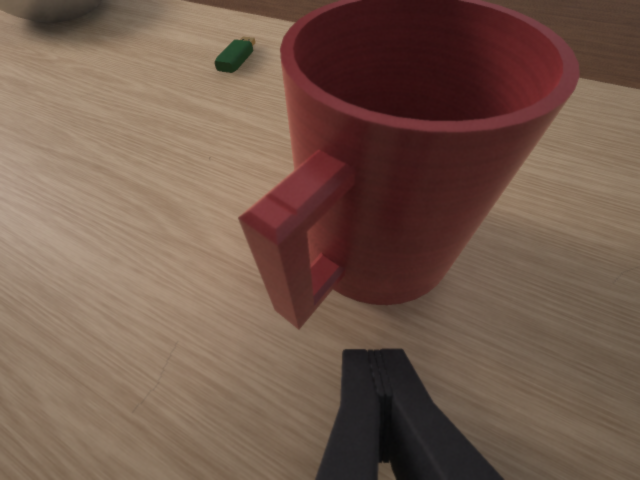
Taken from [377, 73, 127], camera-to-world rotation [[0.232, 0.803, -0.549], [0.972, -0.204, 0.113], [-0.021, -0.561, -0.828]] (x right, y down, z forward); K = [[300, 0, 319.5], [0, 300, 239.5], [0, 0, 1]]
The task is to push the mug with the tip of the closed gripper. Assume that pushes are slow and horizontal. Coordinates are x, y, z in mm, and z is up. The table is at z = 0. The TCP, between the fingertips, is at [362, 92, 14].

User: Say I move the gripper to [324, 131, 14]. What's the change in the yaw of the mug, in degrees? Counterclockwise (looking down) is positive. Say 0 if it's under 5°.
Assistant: 24
